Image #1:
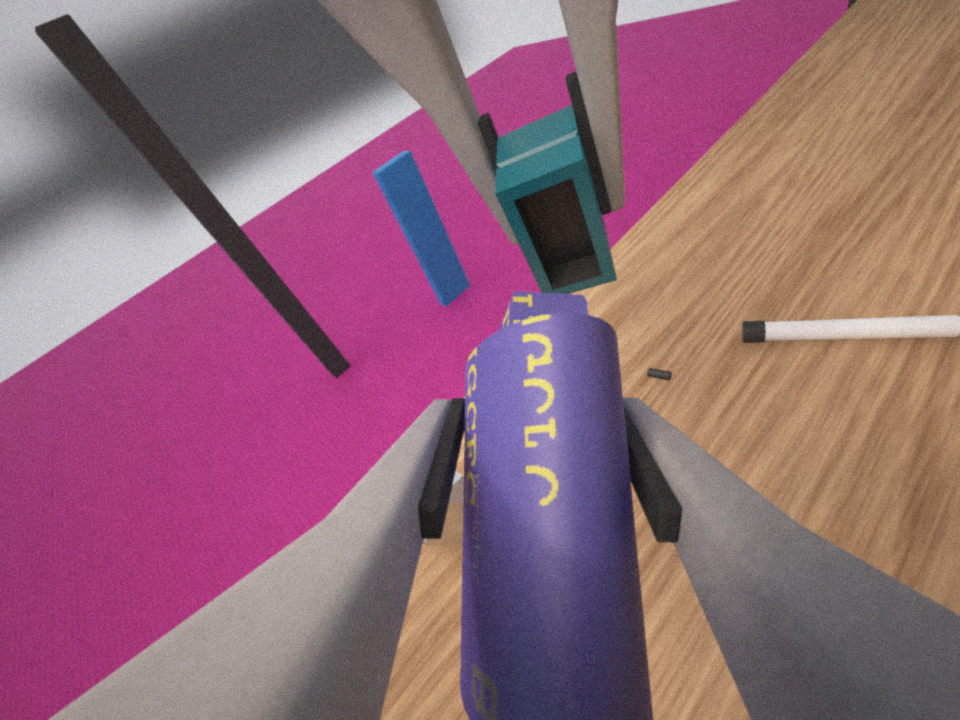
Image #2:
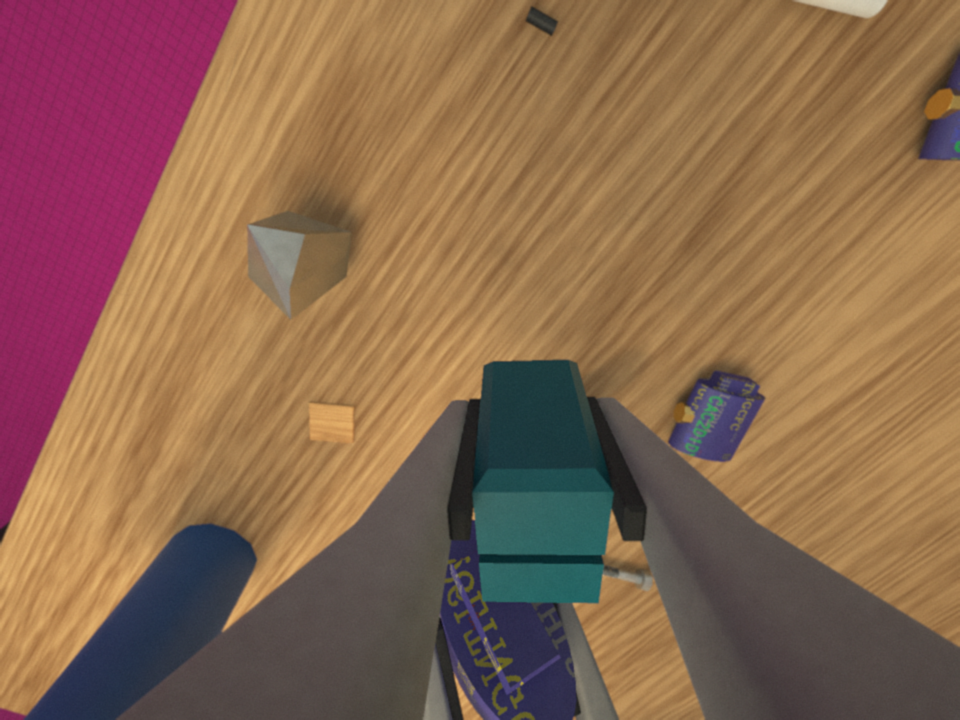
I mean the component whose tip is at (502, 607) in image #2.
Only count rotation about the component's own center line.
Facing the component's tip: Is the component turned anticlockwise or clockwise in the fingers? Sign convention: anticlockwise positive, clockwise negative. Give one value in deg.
+10
